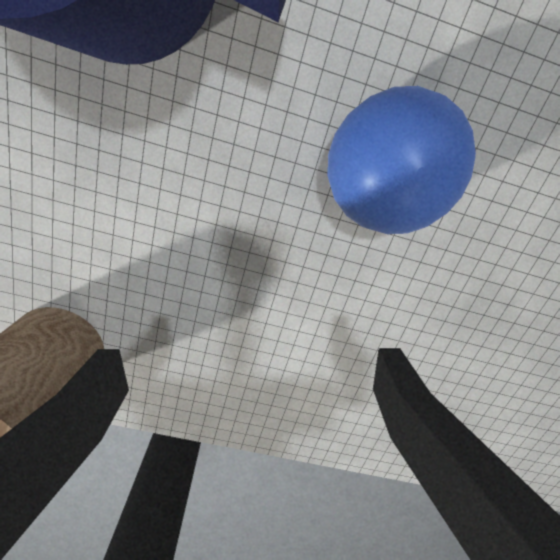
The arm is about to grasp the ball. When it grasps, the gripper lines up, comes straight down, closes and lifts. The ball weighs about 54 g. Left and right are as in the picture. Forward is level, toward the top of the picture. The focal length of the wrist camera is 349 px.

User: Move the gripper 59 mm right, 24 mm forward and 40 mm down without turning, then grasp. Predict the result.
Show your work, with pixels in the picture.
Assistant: Open fingertips: [282, 267] and [489, 267]
Their height above the table: 32 mm
Way in: clear.
Between the pads: nothing. They close 6 mm to the side of it.
Answer: The fingers miss it, and close on air.

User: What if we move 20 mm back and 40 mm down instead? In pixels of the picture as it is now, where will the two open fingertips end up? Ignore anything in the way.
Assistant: [163, 349] and [350, 348]

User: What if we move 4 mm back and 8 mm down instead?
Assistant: [134, 365] and [368, 364]
